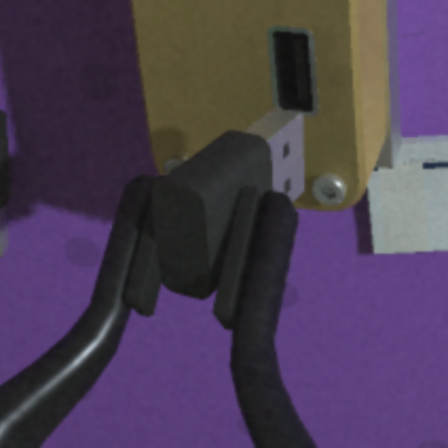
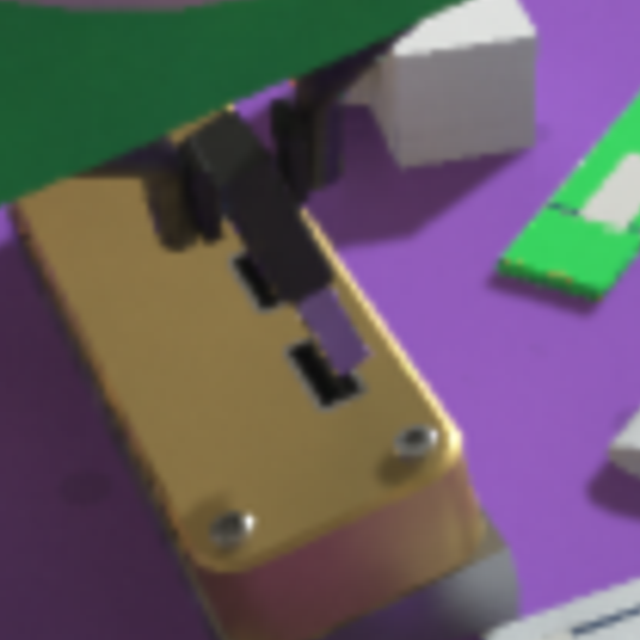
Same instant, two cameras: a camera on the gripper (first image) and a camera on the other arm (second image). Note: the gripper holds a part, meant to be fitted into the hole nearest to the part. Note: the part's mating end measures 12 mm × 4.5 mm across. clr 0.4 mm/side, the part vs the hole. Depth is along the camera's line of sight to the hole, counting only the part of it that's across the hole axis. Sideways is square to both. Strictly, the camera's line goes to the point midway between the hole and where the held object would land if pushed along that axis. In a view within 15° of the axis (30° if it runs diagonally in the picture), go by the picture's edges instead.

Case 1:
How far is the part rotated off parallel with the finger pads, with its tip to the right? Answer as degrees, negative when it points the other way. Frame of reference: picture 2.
9

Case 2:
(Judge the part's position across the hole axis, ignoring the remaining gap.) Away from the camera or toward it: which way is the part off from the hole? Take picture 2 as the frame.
toward

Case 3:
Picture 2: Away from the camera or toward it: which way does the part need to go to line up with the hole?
away

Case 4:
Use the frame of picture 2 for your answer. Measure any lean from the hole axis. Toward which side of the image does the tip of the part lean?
Right

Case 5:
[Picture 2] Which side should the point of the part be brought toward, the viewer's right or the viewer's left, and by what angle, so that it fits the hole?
The viewer's left, 10°

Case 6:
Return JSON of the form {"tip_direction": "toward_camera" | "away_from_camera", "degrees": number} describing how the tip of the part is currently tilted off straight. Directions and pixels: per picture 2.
{"tip_direction": "toward_camera", "degrees": 7}

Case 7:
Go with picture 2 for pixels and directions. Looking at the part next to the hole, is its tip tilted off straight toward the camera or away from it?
Its tip is tilted off toward the camera.
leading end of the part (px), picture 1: [289, 149]
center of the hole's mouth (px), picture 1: [293, 72]
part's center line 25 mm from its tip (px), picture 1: [200, 225]
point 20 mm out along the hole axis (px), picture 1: [250, 144]
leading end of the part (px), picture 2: [340, 345]
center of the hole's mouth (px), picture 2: [324, 370]
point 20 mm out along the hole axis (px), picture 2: [283, 246]
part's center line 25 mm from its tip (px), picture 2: [243, 179]
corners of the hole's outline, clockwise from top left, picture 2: [287, 350], [325, 333], [363, 391], [324, 409]
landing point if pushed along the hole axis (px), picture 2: [357, 399]
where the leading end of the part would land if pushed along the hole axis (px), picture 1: [306, 117]
